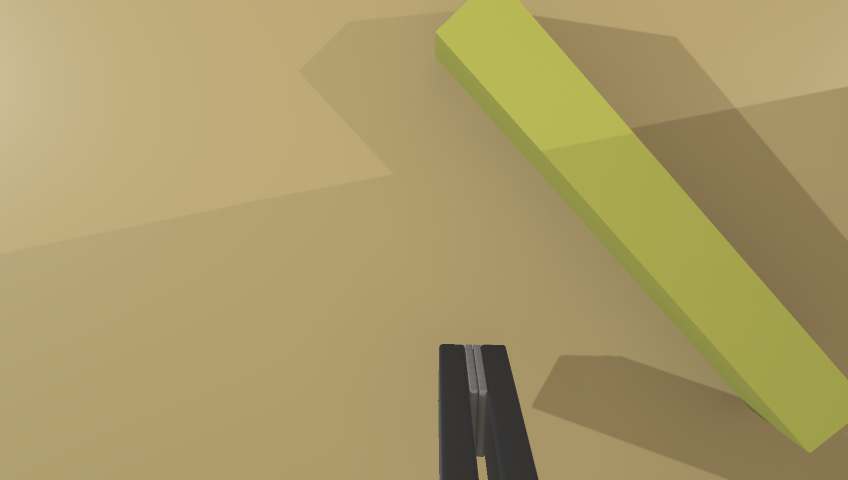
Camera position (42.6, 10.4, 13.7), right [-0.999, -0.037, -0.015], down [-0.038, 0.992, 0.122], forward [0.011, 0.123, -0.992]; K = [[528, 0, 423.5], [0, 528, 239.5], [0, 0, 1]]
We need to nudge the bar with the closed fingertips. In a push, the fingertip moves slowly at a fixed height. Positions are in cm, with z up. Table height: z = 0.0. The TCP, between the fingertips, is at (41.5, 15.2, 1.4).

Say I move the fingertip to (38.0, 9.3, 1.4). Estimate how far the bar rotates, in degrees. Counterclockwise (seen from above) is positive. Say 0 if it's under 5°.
-25
